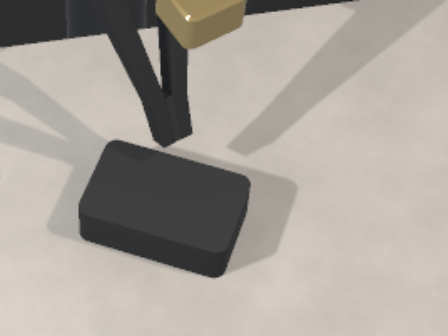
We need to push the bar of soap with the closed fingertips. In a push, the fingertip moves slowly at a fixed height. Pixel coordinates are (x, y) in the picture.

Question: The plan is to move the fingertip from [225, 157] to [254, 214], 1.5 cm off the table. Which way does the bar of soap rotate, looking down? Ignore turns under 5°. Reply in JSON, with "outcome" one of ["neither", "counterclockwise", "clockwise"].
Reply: {"outcome": "clockwise"}
